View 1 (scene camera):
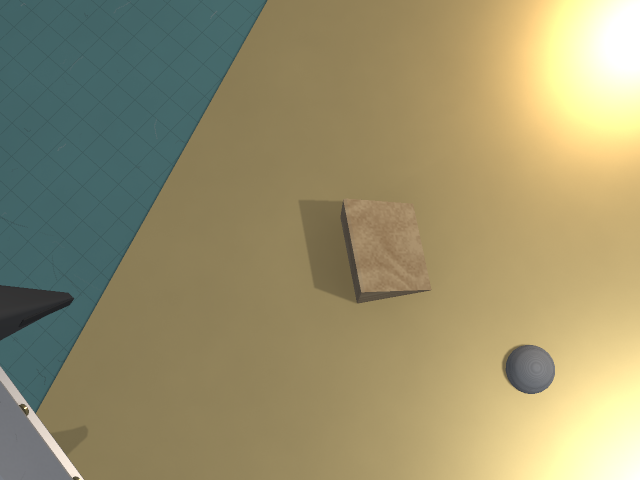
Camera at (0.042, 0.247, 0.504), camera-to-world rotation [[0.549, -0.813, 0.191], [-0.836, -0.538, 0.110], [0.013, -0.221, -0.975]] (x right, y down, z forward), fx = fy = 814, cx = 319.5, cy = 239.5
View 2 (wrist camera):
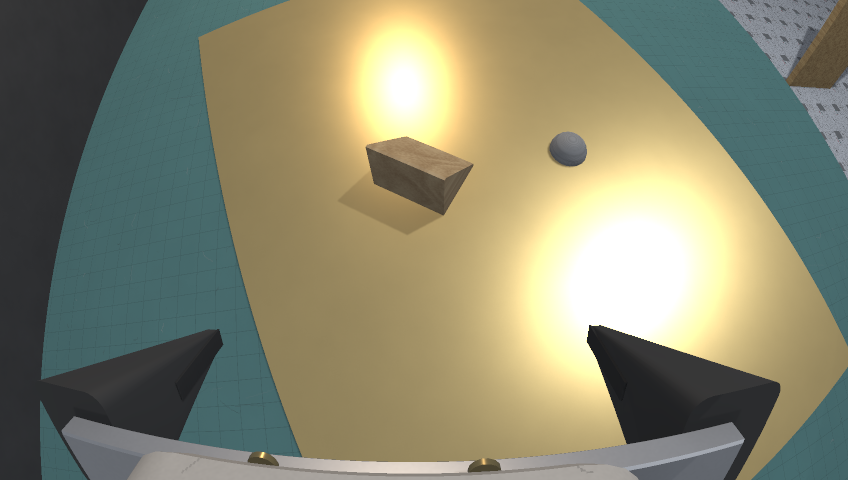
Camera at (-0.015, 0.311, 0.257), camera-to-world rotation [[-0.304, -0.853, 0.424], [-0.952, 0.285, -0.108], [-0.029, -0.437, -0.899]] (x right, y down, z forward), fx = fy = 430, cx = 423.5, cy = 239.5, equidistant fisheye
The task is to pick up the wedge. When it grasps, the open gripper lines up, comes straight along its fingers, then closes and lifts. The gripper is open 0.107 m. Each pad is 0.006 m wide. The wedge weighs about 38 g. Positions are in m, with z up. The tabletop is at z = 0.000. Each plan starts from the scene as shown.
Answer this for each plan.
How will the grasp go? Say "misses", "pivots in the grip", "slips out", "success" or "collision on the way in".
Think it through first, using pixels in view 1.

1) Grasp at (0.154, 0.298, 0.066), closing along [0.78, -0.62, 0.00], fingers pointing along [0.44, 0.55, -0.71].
Open fingertips: (252, 228) and (434, 171)
Their height above the table: 0.066 m
Way in: clear.
Between the pads: nothing. They close 0.030 m to the side of it.
Answer: misses

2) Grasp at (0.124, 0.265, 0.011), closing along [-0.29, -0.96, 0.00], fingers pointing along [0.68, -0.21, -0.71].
Open fingertips: (302, 226) and (415, 359)
Their height above the table: 0.011 m
Way in: clear.
The fingers overlap it by 0.007 m from their tips.
They meet a corner or a slope.
That's too steep for friction to hold.
Answer: slips out
